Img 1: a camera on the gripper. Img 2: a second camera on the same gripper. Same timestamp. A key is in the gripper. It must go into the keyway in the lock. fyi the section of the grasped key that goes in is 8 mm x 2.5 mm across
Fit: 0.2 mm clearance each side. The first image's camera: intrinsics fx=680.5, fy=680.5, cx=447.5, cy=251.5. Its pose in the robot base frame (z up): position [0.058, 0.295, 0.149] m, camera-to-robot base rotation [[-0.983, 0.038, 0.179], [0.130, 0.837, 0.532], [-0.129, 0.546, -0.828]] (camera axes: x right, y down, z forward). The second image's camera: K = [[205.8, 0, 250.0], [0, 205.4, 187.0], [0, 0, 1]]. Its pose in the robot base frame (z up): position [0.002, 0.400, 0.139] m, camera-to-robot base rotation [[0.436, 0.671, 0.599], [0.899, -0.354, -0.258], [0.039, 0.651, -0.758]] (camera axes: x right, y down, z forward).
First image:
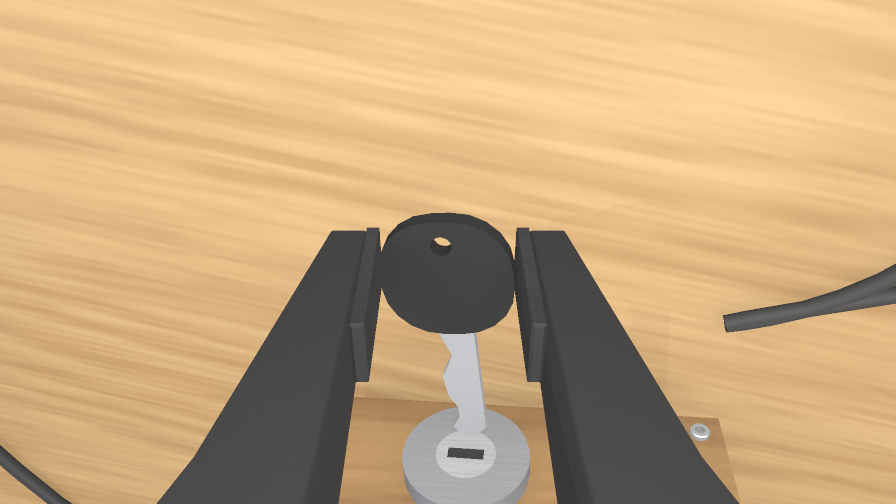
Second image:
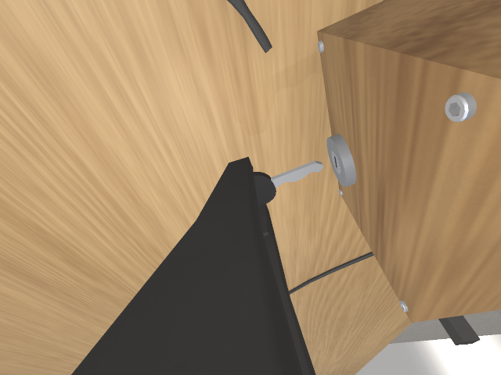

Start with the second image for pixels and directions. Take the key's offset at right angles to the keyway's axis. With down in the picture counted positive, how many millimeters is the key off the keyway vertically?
-1 mm
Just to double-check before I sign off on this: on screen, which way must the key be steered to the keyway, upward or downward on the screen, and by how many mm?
Downward, 1 mm
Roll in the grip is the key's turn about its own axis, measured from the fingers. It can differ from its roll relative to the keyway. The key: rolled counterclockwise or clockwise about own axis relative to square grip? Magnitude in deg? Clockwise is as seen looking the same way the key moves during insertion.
clockwise, 9 deg
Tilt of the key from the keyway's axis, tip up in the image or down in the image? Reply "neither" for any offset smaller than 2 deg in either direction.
up
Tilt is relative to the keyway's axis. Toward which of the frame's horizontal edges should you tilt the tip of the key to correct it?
Toward the bottom edge
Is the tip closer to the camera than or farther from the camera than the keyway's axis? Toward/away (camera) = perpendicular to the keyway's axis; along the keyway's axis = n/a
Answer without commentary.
closer
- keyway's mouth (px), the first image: (465, 453)
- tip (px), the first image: (470, 431)
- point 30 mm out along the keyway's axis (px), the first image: (460, 356)
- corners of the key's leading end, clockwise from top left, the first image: (465, 427), (476, 427), (474, 436), (464, 435)
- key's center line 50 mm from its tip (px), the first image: (442, 245)
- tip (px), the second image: (322, 164)
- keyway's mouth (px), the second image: (335, 162)
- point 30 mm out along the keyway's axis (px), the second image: (285, 178)
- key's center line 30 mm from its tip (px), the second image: (273, 183)
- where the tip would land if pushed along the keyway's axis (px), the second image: (335, 160)
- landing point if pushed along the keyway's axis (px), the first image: (471, 454)
